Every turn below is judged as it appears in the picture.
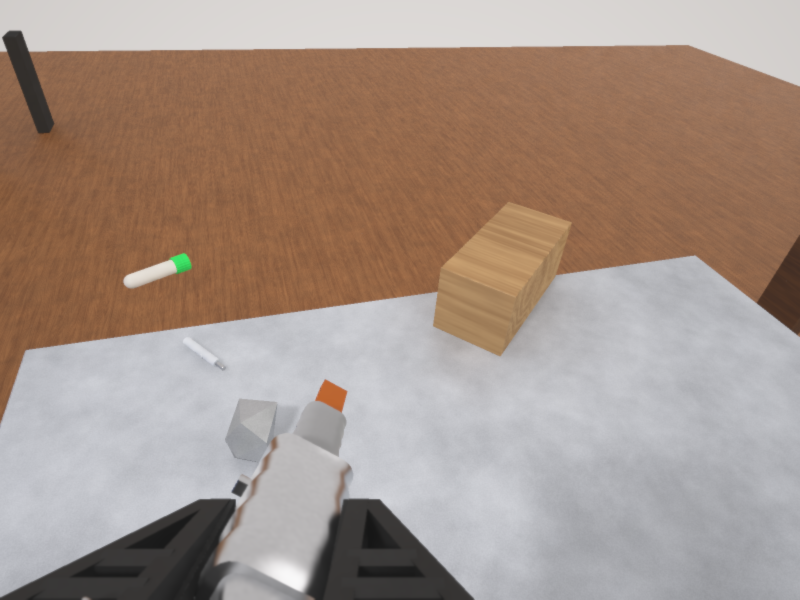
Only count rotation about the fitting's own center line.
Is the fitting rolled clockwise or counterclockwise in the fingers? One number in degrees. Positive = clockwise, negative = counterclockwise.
30
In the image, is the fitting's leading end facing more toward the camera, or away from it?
Away
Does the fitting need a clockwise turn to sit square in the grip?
No
